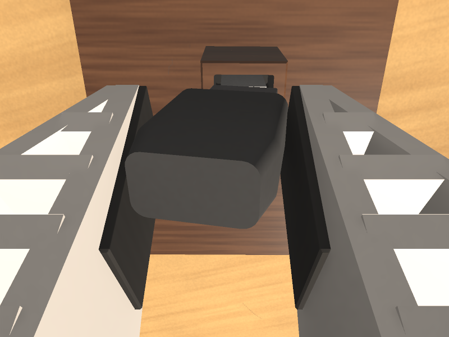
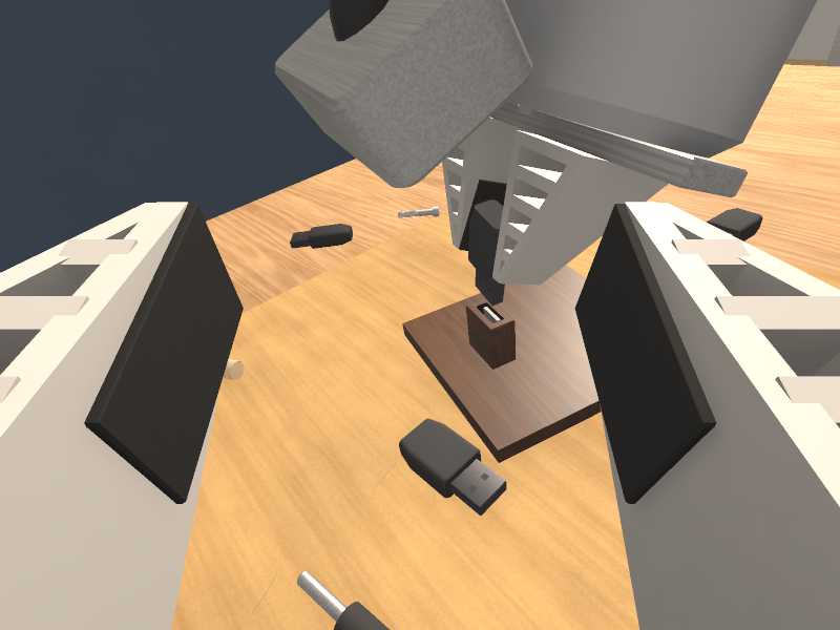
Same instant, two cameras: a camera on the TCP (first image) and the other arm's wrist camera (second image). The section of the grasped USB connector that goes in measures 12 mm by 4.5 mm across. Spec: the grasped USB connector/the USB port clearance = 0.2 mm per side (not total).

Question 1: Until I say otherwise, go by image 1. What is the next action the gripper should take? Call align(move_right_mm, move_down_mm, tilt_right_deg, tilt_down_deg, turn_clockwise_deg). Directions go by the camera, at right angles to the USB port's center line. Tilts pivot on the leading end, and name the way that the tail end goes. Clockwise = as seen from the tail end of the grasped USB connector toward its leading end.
align(0.1, 0.0, 11, 0, 0)
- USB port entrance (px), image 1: (243,86)
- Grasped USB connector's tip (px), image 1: (244,98)
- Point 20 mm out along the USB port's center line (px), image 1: (248,118)
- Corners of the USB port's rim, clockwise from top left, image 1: (213,74), (274,74), (272,98), (214,97)
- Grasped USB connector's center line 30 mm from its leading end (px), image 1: (202,172)
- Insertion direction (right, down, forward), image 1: [0.00, -0.46, 0.89]
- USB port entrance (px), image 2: (489,312)
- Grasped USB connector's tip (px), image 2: (488,293)
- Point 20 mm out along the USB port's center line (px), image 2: (486,266)
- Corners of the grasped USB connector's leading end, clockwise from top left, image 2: (474,285), (485,281), (503,302), (492,306)
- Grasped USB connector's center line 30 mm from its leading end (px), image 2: (494,225)
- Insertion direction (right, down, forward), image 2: [0.13, 0.79, 0.60]
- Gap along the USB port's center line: 0.86 cm
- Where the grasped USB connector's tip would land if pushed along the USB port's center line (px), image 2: (489,312)
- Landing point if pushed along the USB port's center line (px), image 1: (243,86)
